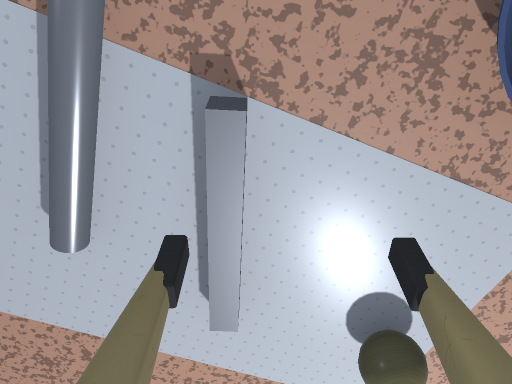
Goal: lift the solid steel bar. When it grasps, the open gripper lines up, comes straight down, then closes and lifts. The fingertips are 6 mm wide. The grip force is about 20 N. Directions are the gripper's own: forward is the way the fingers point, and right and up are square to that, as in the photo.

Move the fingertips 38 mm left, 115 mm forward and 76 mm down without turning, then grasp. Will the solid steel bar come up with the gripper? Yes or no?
Yes

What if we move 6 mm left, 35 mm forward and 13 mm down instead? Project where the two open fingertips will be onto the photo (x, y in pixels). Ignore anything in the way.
(192, 216) and (346, 218)

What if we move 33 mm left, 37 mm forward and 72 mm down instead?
(147, 309) and (275, 311)

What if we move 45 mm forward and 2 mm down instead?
(206, 181) and (357, 183)

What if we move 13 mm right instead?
(230, 245) and (430, 247)

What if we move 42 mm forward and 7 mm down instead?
(206, 195) and (357, 196)

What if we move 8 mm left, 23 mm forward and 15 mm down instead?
(181, 236) and (344, 238)

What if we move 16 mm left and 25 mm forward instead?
(158, 202) and (327, 204)

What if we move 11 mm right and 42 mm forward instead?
(231, 181) and (386, 183)
